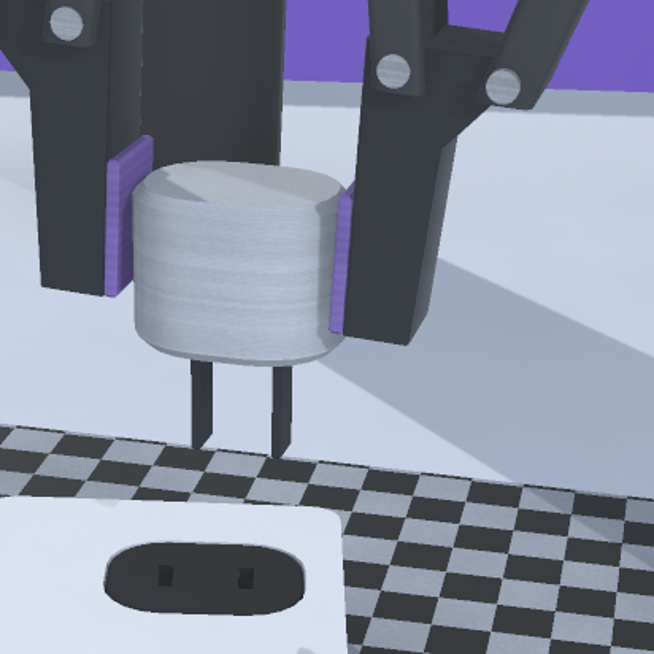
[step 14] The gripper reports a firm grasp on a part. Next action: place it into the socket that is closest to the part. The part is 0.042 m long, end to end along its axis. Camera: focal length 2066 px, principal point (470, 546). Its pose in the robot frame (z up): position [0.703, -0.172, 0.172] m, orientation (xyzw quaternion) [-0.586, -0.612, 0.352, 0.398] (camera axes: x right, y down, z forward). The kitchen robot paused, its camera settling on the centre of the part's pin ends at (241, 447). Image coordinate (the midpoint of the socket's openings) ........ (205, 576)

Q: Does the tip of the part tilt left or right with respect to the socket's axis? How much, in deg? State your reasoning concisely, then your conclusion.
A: Tip at (241, 447)
30 mm back along its center line: (242, 260)
If it were straight, that would be at (247, 261)
The difference has a component of 5.0 px left
At about 6.77 px/mm, that's 5.0 / 6.77 = 0.7 mm
Its back end leans asin(0.7 / 30) = 1° that way, so its tip points right
=> 1° right
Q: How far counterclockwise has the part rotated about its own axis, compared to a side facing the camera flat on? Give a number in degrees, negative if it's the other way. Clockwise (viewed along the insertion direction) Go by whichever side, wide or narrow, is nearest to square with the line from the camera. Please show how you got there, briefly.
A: Across its tip, its midline runs from (197, 442) to (286, 452)
Square to the camera, that would run from (195, 446) to (287, 447)
So it's rolled about 16° clockwise
=> -16
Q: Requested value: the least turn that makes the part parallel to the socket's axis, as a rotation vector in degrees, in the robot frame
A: [-1, 1, 0]
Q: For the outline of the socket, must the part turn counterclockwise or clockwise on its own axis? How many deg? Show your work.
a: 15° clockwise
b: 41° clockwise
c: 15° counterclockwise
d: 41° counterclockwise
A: Across its tip, its midline runs from (197, 442) to (286, 452)
Matched to the socket, that would run from (195, 446) to (287, 447)
So it's rolled about 15° clockwise
=> c
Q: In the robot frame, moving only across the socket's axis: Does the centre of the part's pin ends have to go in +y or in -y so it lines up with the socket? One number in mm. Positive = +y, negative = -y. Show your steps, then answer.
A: Move right ≈ -5.1 mm, along [-0.09, 1.00, 0.00]
Move away from the camera ≈ -1.5 mm, along [-1.00, -0.09, 0.00]
y: -5.1 × 1.0 + -1.5 × -0.09 = -5.0 mm
=> -5.0
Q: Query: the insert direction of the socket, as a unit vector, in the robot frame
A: [0.00, 0.00, -1.00]
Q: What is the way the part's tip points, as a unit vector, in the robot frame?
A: [0.02, 0.03, -1.00]
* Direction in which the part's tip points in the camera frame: [-0.05, 0.91, 0.42]
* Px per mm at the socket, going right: 6.4
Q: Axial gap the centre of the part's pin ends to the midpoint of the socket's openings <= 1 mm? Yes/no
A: No
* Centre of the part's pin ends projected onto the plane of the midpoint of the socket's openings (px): (237, 573)
